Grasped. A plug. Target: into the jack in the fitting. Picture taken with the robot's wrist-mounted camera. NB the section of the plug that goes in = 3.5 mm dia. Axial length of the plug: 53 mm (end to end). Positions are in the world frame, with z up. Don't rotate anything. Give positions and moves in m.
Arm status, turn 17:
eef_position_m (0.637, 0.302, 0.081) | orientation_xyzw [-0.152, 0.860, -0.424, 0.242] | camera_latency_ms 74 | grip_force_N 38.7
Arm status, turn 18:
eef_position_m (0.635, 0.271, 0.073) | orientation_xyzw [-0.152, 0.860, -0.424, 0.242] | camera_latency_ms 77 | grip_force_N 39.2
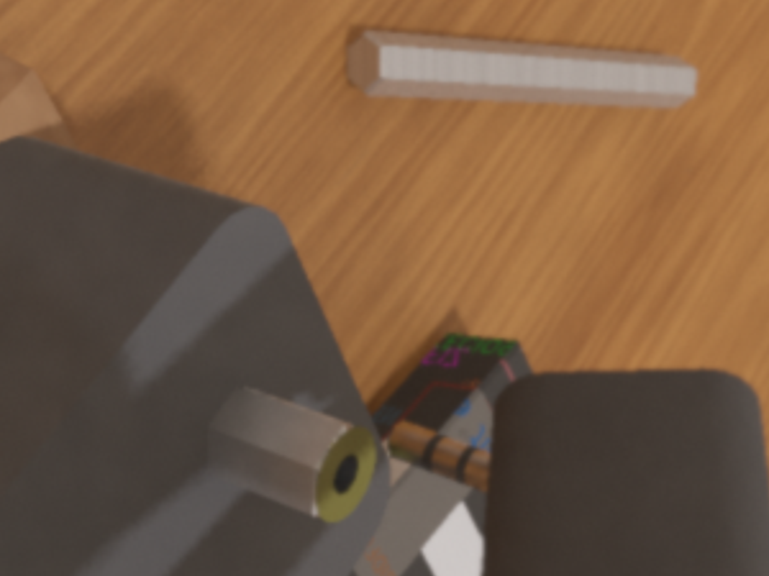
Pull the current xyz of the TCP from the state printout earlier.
(0.635, 0.271, 0.073)
